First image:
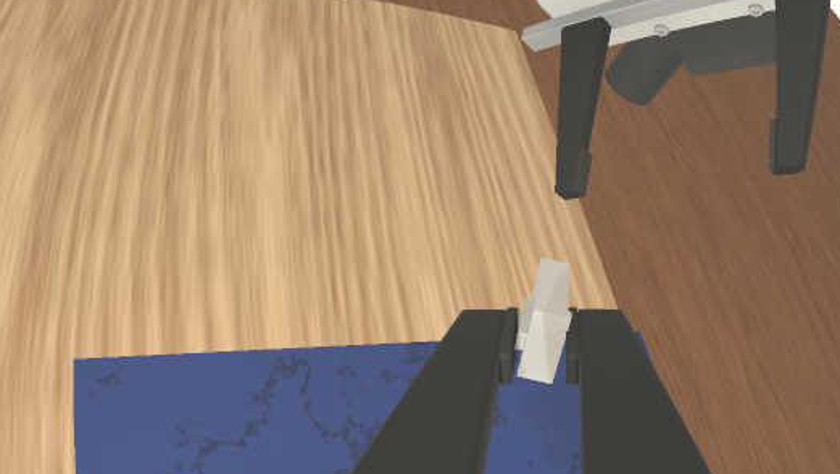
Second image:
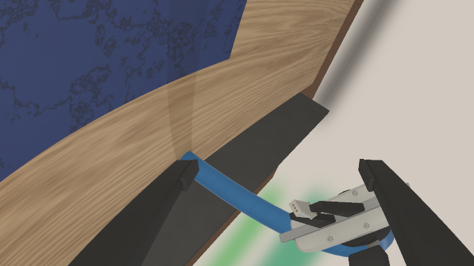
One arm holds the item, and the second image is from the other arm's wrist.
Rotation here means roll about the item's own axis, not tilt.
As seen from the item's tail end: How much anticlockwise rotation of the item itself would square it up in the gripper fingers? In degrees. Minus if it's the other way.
14.6
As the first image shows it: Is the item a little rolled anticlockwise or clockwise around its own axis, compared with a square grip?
clockwise
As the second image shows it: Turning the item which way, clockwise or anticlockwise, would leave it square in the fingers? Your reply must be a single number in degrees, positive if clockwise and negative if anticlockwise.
14.6
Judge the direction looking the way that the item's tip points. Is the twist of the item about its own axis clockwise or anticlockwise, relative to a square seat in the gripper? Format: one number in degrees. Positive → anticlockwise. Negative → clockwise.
-14.6
